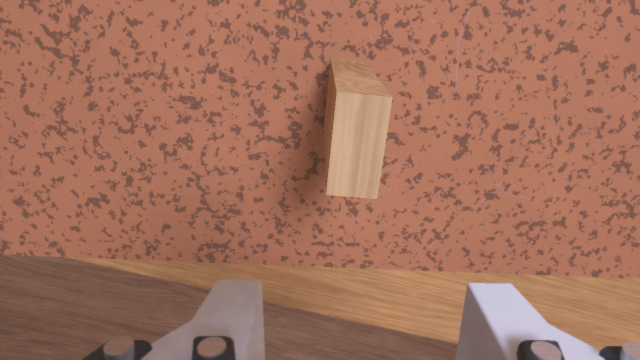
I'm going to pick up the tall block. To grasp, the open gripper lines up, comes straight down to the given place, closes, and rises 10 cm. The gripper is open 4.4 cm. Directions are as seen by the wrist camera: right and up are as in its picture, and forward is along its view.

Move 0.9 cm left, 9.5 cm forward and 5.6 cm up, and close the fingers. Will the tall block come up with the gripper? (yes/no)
no
